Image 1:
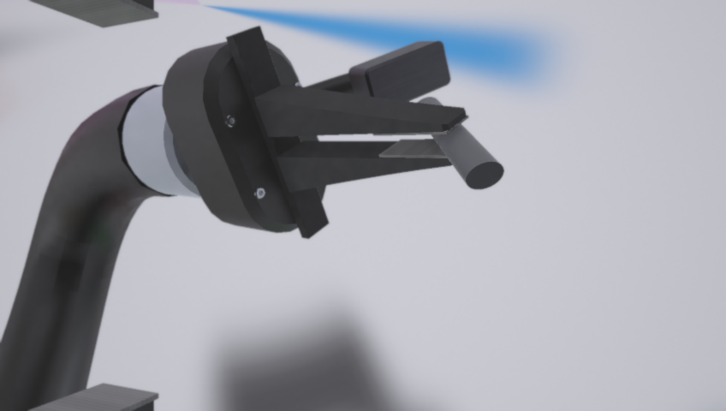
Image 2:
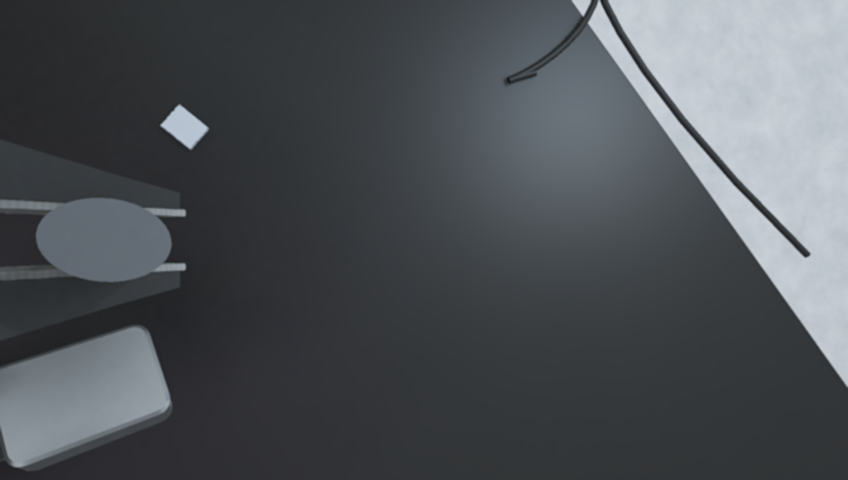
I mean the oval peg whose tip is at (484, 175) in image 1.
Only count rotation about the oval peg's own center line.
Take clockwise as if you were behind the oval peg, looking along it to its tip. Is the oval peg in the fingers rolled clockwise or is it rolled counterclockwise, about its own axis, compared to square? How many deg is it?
Clockwise, 6°
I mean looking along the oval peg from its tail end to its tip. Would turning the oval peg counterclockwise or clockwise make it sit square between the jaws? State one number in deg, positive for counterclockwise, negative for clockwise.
6
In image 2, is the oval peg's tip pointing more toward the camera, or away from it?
Away
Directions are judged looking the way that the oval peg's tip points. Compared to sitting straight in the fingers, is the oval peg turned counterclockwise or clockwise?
Clockwise
